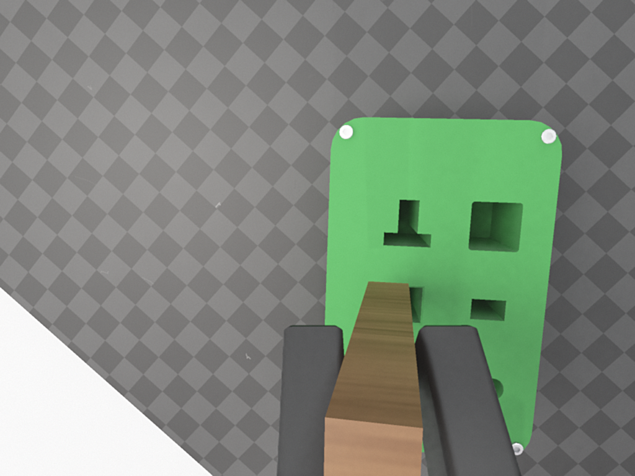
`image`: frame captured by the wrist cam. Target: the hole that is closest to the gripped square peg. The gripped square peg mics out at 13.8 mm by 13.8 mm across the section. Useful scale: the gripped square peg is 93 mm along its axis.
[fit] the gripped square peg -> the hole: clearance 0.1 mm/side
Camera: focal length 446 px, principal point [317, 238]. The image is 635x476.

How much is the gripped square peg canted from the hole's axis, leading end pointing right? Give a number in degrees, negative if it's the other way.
4
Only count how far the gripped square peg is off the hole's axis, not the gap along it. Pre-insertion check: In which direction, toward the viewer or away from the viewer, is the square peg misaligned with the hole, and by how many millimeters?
Toward the viewer, 7.7 mm
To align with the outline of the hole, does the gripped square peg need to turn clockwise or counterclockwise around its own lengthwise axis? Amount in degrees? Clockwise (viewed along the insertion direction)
Clockwise, 1 degree
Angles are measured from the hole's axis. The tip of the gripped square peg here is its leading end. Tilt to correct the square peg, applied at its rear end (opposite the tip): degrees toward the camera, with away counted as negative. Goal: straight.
-2°
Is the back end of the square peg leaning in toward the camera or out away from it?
toward
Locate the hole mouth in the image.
[403, 305]
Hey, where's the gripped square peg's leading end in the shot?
[387, 301]
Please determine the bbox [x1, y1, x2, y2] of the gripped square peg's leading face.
[367, 281, 408, 322]
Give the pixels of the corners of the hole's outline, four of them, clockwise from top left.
[385, 286], [422, 288], [420, 323], [383, 321]
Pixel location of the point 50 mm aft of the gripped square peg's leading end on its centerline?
[382, 355]
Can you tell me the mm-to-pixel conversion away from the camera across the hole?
2.5
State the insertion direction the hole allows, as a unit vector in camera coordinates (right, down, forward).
[0.10, -0.14, 0.98]
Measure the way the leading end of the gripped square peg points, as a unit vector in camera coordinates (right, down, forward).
[0.18, -0.12, 0.98]
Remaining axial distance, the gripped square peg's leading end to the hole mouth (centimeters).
1.71 cm
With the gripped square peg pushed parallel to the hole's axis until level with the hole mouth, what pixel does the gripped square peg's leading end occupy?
[385, 289]
